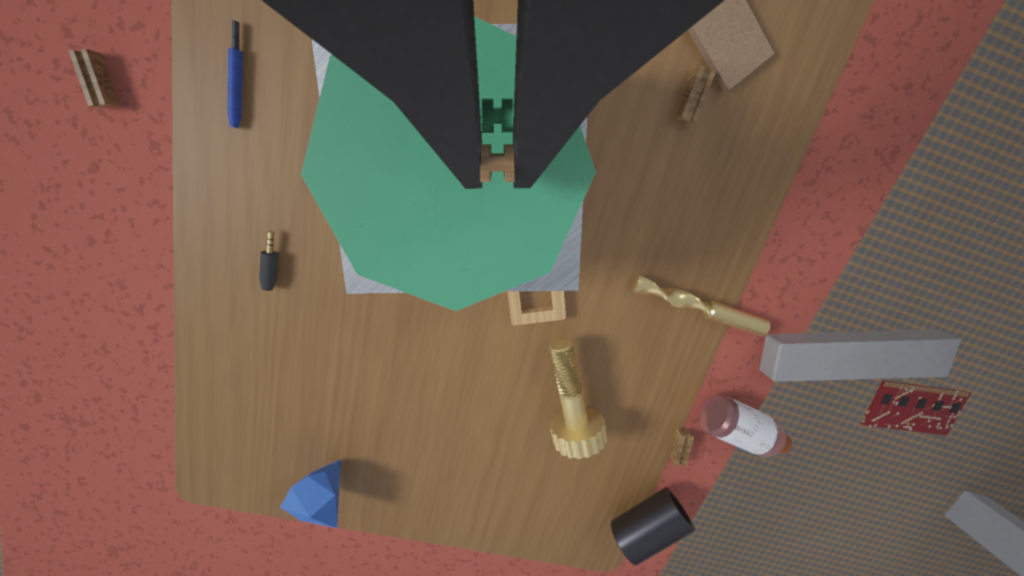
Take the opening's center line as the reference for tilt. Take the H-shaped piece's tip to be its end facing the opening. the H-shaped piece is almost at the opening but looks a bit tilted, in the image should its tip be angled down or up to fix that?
its tip should be angled down.
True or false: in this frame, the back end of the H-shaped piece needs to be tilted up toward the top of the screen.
True
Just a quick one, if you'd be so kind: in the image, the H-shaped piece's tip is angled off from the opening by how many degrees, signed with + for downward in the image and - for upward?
-2.9°
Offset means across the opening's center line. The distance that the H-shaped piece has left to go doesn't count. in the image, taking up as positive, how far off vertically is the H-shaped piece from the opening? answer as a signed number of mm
-14.0 mm
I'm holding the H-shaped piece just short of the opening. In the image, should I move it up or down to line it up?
up
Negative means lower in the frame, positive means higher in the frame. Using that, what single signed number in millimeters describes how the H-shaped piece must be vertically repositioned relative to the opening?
+14.0 mm
